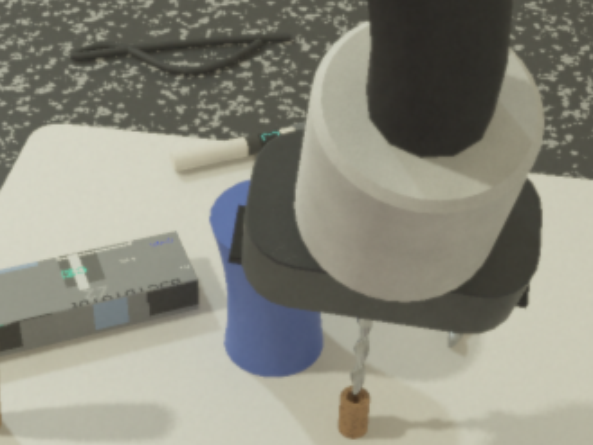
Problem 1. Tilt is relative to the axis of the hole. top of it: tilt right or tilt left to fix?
left
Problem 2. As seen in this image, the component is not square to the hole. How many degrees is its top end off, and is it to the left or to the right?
2.5 degrees, to the right
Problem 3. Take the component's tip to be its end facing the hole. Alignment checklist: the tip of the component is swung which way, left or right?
left
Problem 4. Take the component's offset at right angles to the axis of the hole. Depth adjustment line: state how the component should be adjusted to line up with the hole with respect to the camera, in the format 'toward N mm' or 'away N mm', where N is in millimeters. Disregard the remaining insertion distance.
toward 1.7 mm
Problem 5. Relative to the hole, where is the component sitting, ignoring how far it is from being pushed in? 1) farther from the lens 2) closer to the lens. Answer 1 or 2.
1
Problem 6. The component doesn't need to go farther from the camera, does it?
No, it doesn't.
